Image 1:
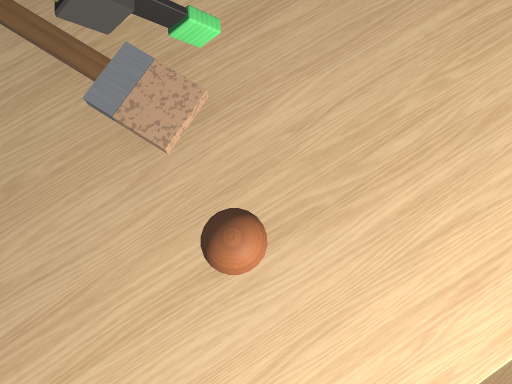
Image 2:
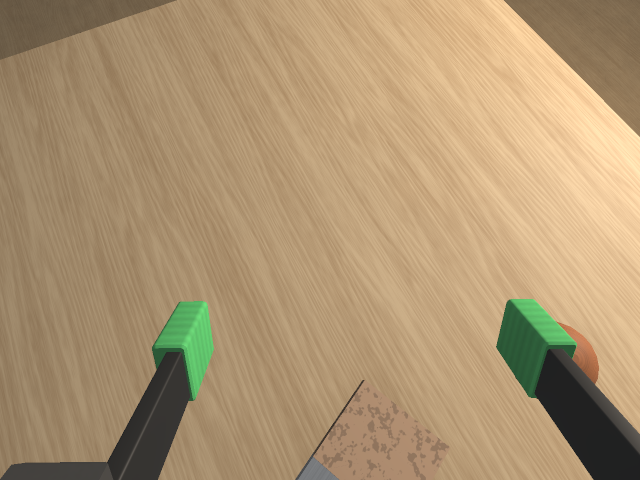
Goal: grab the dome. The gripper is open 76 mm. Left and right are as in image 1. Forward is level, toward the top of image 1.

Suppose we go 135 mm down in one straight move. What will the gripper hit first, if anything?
The table
